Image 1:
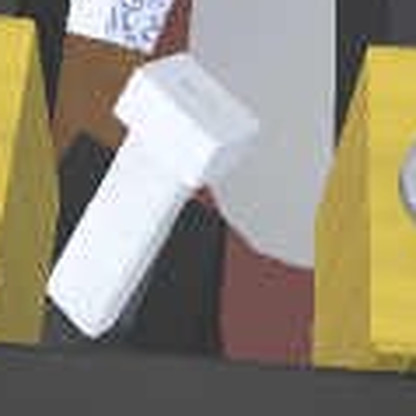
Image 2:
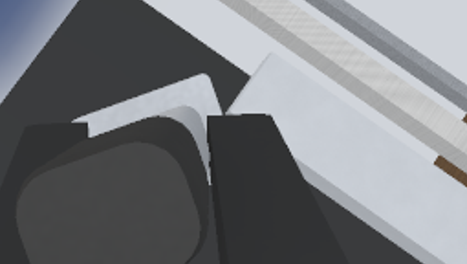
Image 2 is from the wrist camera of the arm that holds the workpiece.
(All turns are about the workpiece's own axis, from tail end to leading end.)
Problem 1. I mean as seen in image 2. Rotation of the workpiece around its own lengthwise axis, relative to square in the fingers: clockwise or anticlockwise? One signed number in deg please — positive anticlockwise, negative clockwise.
17
